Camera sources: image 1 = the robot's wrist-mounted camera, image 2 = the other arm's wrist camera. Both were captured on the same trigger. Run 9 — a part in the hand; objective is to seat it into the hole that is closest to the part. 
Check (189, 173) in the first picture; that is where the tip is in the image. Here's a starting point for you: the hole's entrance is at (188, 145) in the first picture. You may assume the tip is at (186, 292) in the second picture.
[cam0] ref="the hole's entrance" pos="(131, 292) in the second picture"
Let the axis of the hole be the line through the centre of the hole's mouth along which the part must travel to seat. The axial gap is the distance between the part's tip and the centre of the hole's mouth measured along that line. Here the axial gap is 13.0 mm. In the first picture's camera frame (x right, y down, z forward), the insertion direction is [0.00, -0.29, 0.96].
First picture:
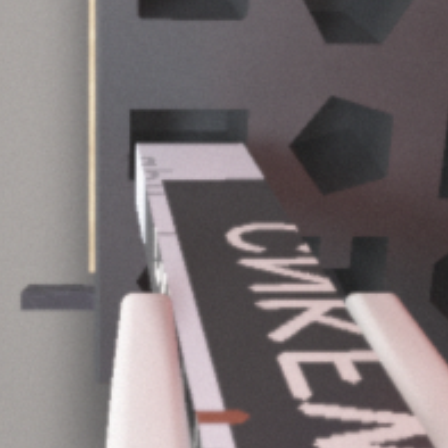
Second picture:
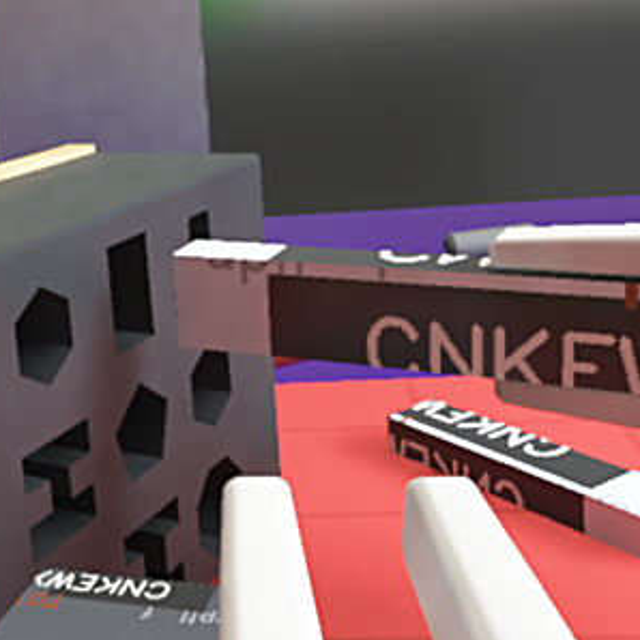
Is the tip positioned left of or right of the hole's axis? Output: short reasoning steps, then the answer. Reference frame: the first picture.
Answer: Tip at (189, 173), hole at (188, 145)
Gap along the axis ≈ 13.0 mm
Pushed straight in, it lands at (182, 145)
Its miss has a component of 5.1 px left
Scale that way ≈ 5.33 px/mm
Offset = 5.1 / 5.33 = 1.0 mm
So: left
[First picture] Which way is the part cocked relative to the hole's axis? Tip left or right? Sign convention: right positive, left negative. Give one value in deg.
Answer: -3
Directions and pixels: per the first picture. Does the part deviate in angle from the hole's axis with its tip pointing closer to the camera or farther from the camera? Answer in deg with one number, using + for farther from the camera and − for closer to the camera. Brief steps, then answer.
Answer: If it were straight, the part would be seen about 24° from end-on
It's seen about 20° from end-on
Its tail end leans 24 - 20 = 4° closer to the camera, so its tip points farther from the camera
So: +4
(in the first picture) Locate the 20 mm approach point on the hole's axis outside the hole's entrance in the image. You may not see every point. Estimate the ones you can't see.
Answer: (198, 189)
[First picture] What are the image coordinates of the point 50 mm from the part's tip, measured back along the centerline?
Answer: (239, 306)
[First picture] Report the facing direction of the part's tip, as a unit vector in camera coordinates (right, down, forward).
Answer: [-0.03, -0.21, 0.98]
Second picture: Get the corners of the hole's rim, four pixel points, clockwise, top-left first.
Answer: (106, 247), (145, 230), (154, 334), (116, 357)
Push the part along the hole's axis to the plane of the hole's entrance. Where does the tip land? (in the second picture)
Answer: (130, 288)
